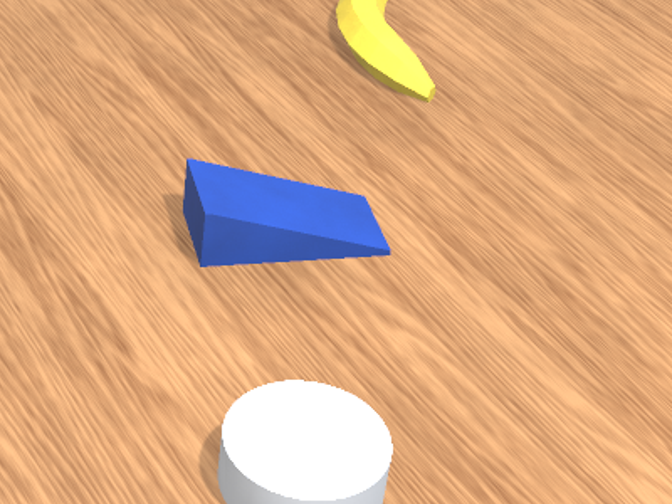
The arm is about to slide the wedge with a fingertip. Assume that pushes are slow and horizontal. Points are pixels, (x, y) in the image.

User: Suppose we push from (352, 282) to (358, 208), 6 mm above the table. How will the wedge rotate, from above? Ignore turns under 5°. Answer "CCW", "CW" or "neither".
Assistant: CCW

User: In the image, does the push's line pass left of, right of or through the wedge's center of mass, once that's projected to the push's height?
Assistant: Right of it

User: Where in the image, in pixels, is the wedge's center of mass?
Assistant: (261, 216)

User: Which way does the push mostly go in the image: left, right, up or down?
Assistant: up
